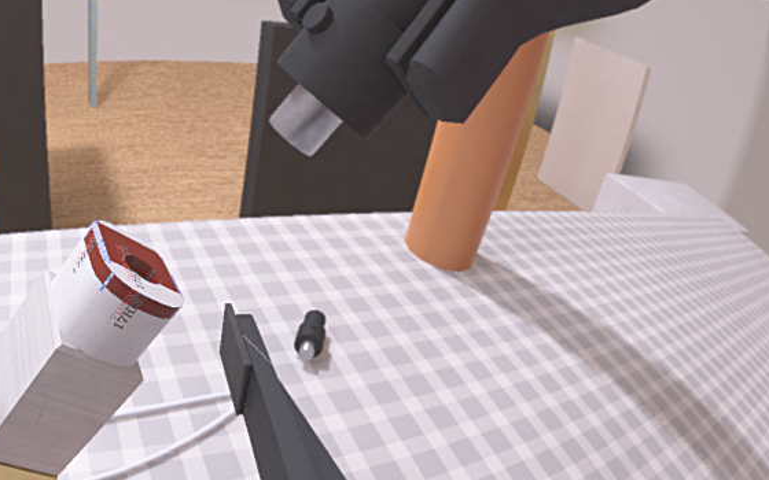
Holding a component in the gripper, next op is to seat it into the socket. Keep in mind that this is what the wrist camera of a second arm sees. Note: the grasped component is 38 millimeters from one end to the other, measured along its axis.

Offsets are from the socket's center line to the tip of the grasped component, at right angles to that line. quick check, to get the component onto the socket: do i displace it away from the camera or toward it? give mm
away from the camera, 27 mm
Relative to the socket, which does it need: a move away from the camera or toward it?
away
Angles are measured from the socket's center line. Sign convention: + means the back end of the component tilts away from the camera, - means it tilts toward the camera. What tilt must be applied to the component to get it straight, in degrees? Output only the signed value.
+11.0
